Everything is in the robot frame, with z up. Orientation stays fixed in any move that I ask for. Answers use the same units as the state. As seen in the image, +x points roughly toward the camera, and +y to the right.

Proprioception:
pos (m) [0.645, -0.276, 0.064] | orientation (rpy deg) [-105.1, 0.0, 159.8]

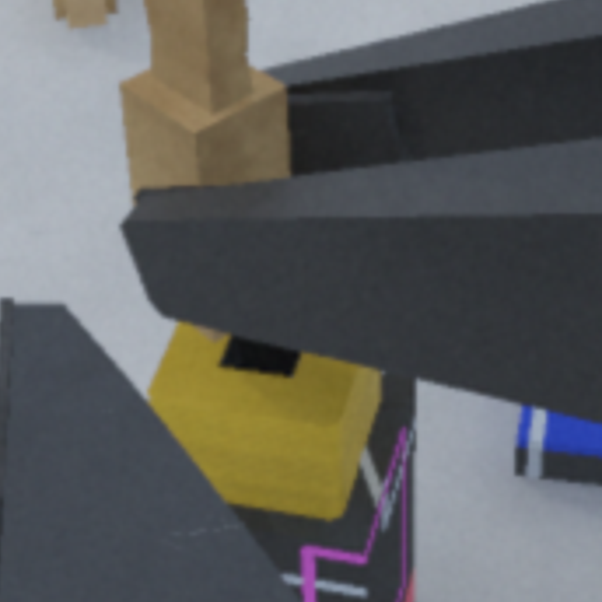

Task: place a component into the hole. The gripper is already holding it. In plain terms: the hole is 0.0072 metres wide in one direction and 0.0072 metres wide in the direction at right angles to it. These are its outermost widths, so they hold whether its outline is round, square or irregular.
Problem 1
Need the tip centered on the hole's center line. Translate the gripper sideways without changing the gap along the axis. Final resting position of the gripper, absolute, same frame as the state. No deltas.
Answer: [0.646, -0.272, 0.064]
